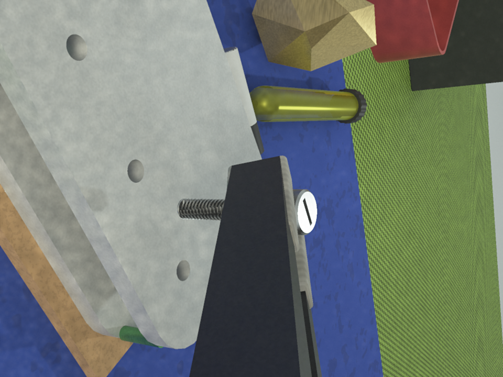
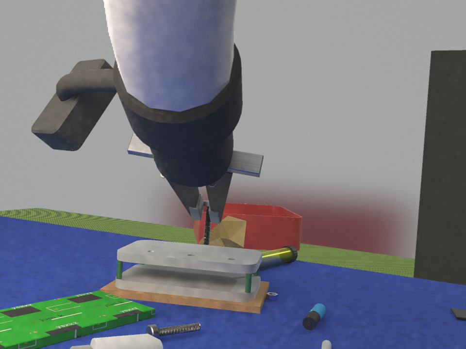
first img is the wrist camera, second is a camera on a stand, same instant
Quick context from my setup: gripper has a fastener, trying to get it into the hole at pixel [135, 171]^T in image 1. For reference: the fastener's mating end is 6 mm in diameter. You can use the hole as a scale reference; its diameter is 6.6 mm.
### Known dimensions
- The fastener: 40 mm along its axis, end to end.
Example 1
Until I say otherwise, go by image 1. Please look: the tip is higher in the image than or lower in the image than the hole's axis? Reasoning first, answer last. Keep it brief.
Tip at (183, 208), hole at (135, 171)
Gap along the axis ≈ 10.8 mm
Pushed straight in, it lands at (155, 208)
Its miss has a component of 37.2 px toward the bottom of the picture
Scale that way ≈ 3.44 px/mm
Offset = 37.2 / 3.44 = 10.8 mm
So: lower

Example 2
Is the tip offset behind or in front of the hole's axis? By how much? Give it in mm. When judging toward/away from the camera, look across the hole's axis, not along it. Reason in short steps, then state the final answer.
Image 1: tip at (183, 208), hole at (135, 171)
Image 2: tip at (206, 244), hole at (190, 255)
Let g be the gap along the axis, d the offset away from image 1's camera, and s the offset downward in image 1
s ≈ 10.8 mm
In image 1 it looks 12.8 mm out along the axis: 0.71 g + 0.7 d - 0.03 s = 12.8
In image 2 it looks 10.1 mm out along the axis: 0.98 g + 0.13 d - 0.13 s = 10.1
Solving: g = 10.7 mm, d = 7.9 mm
So: behind, 7.9 mm

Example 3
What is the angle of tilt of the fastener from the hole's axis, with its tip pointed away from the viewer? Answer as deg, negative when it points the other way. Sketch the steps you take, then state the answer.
Tip at (183, 208)
30 mm back along its center line: (273, 211)
If it were straight, that would be at (273, 210)
The difference has a component of 0.3 px away from the viewer
At about 1.99 px/mm, that's 0.3 / 1.99 = 0.2 mm
Its tail end leans asin(0.2 / 30) = 0° that way
So: 0

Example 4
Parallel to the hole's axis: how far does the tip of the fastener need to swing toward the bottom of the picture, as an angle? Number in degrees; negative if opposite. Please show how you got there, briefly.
Tip at (183, 208)
30 mm back along its center line: (273, 211)
If it were straight, that would be at (273, 210)
The difference has a component of 1.1 px toward the bottom of the picture
At about 3.89 px/mm, that's 1.1 / 3.89 = 0.3 mm
Its tail end leans asin(0.3 / 30) = 1° that way, so its tip points toward the top of the picture
So: 1

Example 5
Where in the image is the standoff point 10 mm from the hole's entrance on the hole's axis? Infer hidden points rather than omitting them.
(162, 170)

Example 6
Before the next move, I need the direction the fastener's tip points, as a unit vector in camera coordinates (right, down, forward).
[-0.84, 0.00, 0.54]

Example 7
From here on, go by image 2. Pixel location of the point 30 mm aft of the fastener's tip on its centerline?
(208, 211)

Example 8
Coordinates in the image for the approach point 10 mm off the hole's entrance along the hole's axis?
(191, 244)

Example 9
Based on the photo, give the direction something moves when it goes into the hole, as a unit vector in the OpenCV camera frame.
[-0.07, 1.00, 0.03]

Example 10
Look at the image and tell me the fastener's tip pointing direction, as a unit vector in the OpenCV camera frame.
[-0.08, 1.00, 0.03]

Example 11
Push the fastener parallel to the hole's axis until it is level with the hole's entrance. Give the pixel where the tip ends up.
(205, 256)
